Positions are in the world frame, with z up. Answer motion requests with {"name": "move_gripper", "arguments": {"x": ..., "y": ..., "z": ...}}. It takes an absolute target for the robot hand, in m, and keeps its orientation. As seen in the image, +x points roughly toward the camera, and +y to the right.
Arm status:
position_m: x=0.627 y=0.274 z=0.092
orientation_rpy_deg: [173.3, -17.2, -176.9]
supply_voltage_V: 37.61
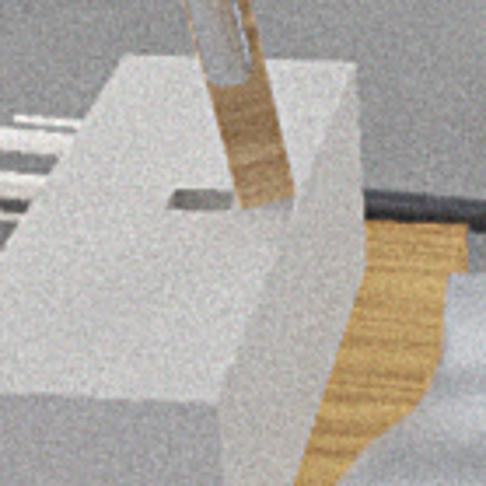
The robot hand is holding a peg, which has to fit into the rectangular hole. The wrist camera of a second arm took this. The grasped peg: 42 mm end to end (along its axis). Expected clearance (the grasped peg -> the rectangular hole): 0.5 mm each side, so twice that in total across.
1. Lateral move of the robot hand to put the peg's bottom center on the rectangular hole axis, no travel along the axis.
{"name": "move_gripper", "arguments": {"x": 0.626, "y": 0.265, "z": 0.092}}
